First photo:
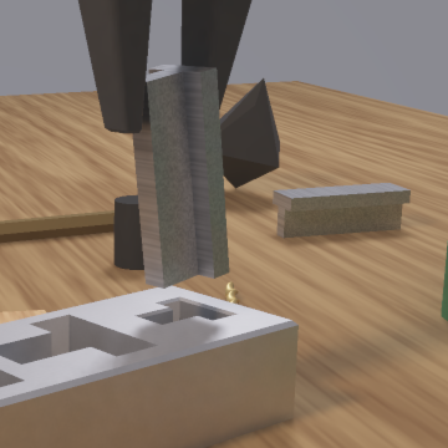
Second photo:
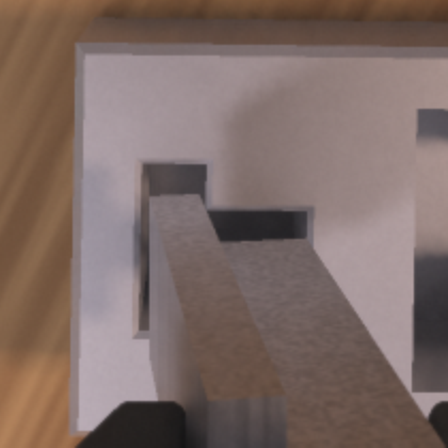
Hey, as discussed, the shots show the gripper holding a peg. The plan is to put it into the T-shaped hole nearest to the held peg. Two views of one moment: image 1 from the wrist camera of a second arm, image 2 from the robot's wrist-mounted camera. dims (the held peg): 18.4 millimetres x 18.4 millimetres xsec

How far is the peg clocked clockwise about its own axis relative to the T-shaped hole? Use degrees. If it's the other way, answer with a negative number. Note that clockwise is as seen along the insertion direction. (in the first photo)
-1

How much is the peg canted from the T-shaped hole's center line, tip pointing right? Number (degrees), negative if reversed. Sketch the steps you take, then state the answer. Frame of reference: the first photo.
Tip at (179, 276)
50 mm back along its center line: (165, 90)
If it were straight, that would be at (184, 86)
The difference has a component of 18.9 px left
At about 3.99 px/mm, that's 18.9 / 3.99 = 4.7 mm
Its rear end leans asin(4.7 / 50) = 5° that way, so its tip points right
Answer: +5

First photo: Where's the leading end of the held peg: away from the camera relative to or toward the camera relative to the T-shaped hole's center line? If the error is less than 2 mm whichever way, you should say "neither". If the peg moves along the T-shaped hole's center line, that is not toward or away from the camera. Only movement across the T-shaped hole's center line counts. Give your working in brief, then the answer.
The first photo: tip at (179, 276), T-shaped hole at (178, 312)
The second photo: tip at (228, 272), T-shaped hole at (223, 249)
Let g be the gap along the axis, d the offset away from the first photo's camera, and s the offset to the right in the first photo
s ≈ 0.1 mm
In the first photo it looks 9.7 mm out along the axis: 0.96 g + 0.28 d = 9.7
In the second photo it looks 0.5 mm across the axis (right is positive): -0.74 d - 0.67 s = 0.5
Solving: g = 10.3 mm, d = -0.8 mm
Answer: neither

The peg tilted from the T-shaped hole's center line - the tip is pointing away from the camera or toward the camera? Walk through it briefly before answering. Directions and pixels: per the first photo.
If it were straight, the peg would be seen about 75° from end-on
It's seen about 71° from end-on
Its rear end leans 75 - 71 = 4° toward the camera, so its tip points away from the camera
Answer: away
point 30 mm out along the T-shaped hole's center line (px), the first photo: (181, 203)
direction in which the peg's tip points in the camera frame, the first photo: [0.14, 0.92, 0.36]
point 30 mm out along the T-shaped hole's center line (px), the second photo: (227, 340)
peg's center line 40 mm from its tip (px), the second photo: (295, 428)
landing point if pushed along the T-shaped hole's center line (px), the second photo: (227, 245)
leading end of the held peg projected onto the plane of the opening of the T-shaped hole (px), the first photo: (179, 313)
